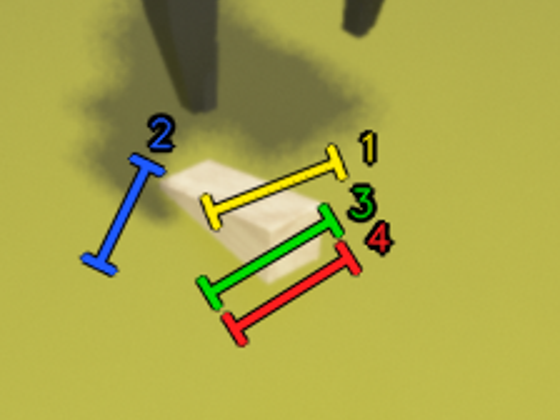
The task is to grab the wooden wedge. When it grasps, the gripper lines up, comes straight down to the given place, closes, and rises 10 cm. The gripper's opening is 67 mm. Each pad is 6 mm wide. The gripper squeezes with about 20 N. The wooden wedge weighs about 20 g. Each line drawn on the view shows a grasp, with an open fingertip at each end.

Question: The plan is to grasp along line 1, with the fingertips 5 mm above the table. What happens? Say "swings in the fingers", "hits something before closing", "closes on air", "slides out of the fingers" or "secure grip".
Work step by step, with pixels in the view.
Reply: Open fingertips: (211, 211) and (336, 162)
Way in: a finger hits the wooden wedge at (214, 200).
Answer: hits something before closing
